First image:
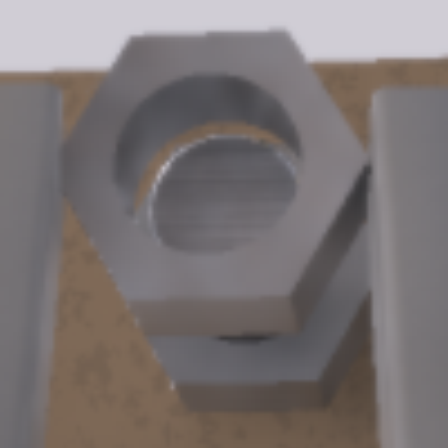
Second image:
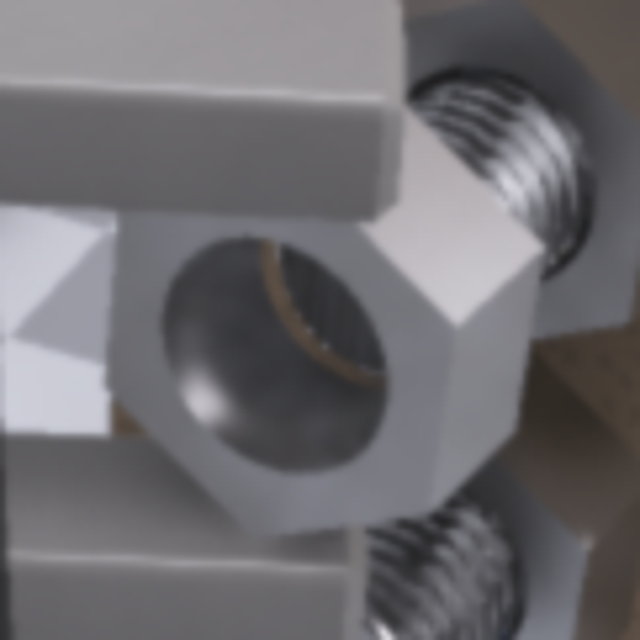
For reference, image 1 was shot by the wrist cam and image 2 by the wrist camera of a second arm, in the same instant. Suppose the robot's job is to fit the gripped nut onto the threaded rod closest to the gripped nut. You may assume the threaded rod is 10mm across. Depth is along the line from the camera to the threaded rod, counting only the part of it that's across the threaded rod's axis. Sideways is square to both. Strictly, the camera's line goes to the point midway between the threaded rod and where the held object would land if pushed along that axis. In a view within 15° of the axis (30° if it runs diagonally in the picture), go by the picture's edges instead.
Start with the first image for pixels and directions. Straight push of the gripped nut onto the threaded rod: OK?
Yes. It's lined up and straight, so guide it straight on.
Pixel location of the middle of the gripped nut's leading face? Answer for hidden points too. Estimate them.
[223, 207]
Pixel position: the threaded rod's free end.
[226, 207]
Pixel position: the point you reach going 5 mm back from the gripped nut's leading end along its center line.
[214, 181]
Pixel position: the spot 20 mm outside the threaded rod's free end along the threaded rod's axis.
[186, 93]
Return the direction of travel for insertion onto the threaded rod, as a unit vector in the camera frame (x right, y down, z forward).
[0.12, 0.40, 0.91]
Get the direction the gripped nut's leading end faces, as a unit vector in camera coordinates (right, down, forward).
[0.12, 0.40, 0.91]
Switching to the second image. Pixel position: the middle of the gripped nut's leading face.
[369, 276]
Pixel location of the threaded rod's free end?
[371, 278]
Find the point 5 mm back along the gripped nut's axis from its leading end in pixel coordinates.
[314, 323]
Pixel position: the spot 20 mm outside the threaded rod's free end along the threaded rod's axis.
[135, 479]
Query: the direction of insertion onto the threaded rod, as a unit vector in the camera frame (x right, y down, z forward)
[0.45, -0.51, 0.74]
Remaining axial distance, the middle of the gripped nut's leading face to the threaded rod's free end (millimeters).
0 mm
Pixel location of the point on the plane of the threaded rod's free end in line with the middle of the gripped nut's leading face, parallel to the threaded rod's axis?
[370, 275]
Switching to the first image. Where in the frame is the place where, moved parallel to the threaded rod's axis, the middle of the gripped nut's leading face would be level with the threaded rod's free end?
[224, 207]
